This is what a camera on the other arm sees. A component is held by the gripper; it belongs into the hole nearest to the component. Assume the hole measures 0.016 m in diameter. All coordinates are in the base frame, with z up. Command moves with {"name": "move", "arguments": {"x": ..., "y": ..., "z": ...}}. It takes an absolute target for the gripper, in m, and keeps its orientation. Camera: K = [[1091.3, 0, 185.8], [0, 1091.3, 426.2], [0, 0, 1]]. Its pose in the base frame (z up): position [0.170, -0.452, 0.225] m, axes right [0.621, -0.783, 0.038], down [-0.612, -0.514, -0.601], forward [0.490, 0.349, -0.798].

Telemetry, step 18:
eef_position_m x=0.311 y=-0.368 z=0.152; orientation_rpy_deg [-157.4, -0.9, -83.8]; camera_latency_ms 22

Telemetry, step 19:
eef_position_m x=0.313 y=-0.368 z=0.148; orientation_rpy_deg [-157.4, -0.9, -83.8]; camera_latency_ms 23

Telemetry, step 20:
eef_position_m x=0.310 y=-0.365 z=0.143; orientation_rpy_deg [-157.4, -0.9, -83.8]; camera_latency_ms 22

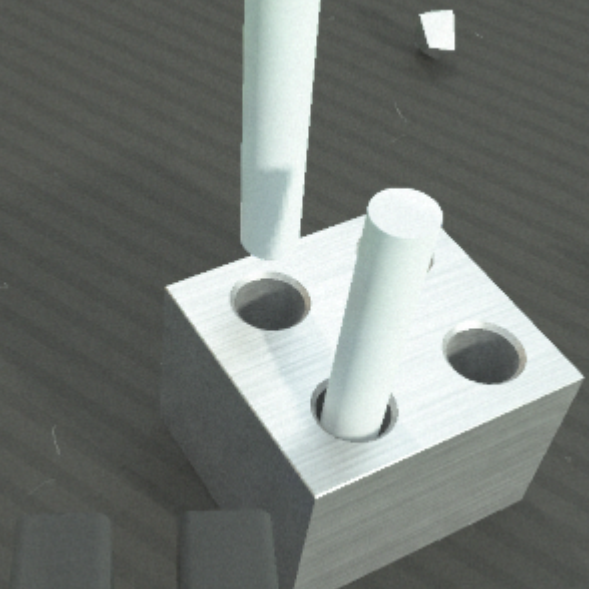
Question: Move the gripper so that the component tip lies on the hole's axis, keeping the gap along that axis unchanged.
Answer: {"name": "move", "arguments": {"x": 0.308, "y": -0.368, "z": 0.143}}
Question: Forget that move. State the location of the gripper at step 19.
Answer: x=0.313 y=-0.368 z=0.148
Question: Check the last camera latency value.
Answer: 22 ms
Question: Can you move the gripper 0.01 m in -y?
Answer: {"name": "move", "arguments": {"x": 0.310, "y": -0.375, "z": 0.143}}
